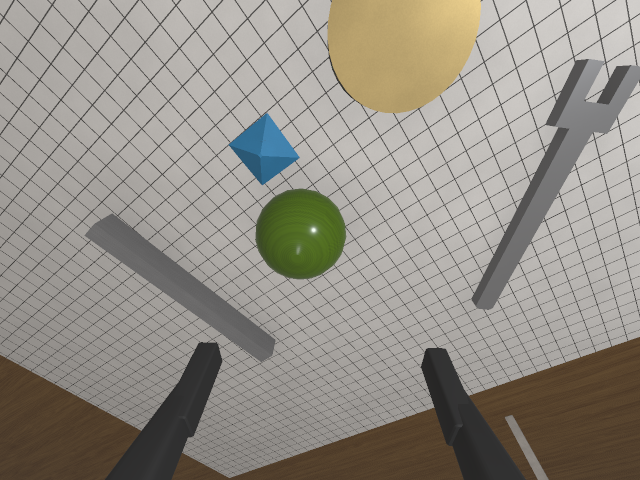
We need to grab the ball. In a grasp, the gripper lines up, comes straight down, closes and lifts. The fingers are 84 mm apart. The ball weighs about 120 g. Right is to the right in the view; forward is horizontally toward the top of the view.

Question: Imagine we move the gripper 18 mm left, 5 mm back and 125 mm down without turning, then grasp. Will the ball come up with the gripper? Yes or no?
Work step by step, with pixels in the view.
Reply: Open fingertips: (251, 228) and (353, 230)
Their height above the table: 28 mm
Way in: clear.
The fingers overlap it by 43 mm from their tips.
Width at the pads: 71 mm
Once gripped, the pads press on it head-on.
Weight: about 120 g
Center of mass: (301, 234), 3 mm horizontally from the middle of where it's gripped
The pads can hold that.
Answer: Yes

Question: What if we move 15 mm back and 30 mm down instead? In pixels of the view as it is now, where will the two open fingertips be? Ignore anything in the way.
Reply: (244, 323) and (400, 327)

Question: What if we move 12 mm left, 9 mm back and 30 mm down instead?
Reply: (220, 314) and (379, 318)

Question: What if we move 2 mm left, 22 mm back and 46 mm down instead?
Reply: (250, 312) and (390, 315)
